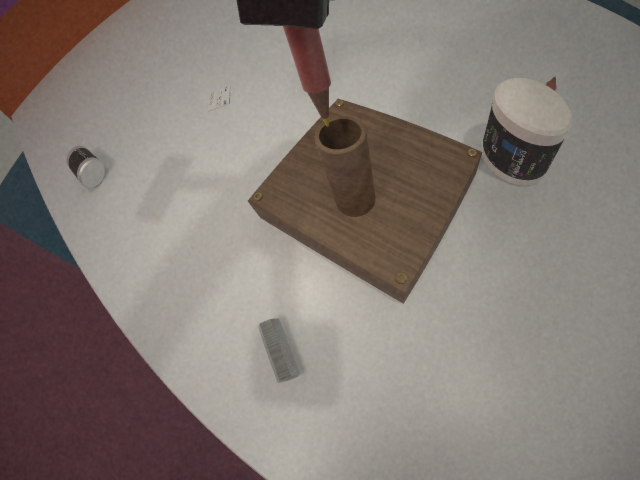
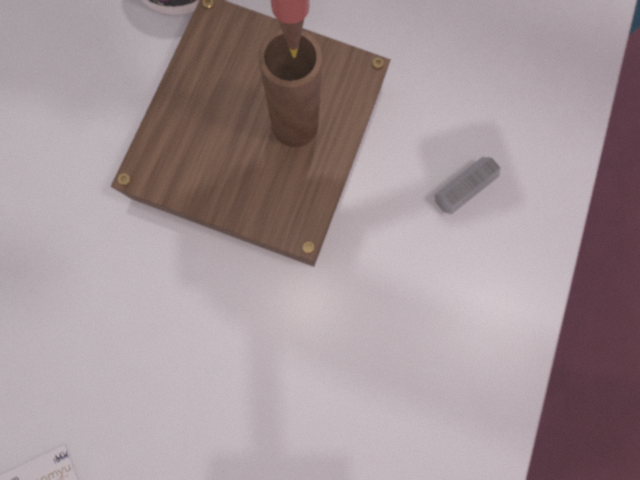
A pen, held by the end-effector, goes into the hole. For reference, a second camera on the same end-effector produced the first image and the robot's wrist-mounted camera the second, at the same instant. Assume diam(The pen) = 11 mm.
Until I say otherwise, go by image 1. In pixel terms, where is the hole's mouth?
(339, 133)
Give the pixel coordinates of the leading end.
(327, 125)
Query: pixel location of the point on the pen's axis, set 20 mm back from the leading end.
(317, 89)
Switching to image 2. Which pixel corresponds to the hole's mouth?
(290, 56)
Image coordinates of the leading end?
(294, 56)
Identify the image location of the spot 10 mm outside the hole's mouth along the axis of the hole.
(289, 38)
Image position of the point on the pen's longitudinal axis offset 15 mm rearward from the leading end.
(291, 24)
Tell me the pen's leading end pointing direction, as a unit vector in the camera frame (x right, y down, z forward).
[-0.02, 0.17, 0.98]
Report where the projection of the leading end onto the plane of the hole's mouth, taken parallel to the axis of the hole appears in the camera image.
(294, 66)
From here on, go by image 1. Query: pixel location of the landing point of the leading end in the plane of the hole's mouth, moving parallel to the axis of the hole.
(330, 135)
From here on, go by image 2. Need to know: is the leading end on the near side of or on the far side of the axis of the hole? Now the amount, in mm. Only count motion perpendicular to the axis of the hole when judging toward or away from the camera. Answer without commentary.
4.1 mm to the near side
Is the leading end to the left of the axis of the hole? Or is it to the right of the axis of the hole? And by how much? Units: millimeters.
1.3 mm right
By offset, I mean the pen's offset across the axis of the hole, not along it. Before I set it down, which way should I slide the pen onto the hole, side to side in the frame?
Left
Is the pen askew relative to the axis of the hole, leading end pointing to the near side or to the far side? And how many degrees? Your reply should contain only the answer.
0.8 degrees to the near side
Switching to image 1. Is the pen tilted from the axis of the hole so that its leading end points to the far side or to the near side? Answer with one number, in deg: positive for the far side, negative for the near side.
-0.4
